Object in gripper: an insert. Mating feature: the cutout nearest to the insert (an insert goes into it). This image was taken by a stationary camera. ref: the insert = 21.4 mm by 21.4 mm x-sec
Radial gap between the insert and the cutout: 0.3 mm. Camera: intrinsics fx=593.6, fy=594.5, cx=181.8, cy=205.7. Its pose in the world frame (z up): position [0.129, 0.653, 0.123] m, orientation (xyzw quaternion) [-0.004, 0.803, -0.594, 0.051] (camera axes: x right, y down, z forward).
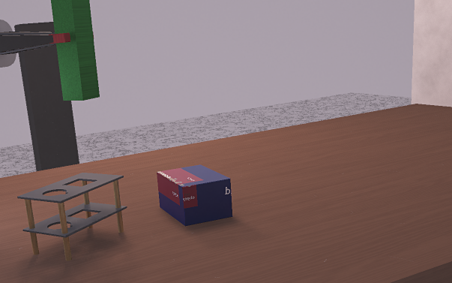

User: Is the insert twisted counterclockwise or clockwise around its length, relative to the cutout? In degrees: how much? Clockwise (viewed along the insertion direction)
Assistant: 0 degrees
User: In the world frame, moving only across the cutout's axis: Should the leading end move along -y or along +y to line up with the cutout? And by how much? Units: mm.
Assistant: Hard to tell from this view: somewhere between 9.0 mm -y and 2.0 mm +y. A closer look or another angle would help.
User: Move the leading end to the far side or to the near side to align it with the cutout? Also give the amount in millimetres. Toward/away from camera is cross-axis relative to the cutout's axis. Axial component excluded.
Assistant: Hard to tell from this view: probably between 8.0 mm to the near side and 8.0 mm to the far side. A closer look or another angle would help.
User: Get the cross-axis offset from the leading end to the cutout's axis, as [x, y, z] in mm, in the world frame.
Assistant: [10.9, -1.6, 0.0]
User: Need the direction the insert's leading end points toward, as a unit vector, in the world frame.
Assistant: [0.01, 0.00, -1.00]
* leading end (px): (81, 98)
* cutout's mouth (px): (80, 182)
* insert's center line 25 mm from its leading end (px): (78, 67)
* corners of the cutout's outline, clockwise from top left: (62, 184), (79, 178), (98, 180), (81, 186)
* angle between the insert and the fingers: 91 degrees
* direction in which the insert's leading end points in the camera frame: [0.07, 0.95, 0.29]
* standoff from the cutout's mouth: 71.7 mm
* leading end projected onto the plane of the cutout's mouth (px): (92, 182)
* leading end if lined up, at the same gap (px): (69, 99)
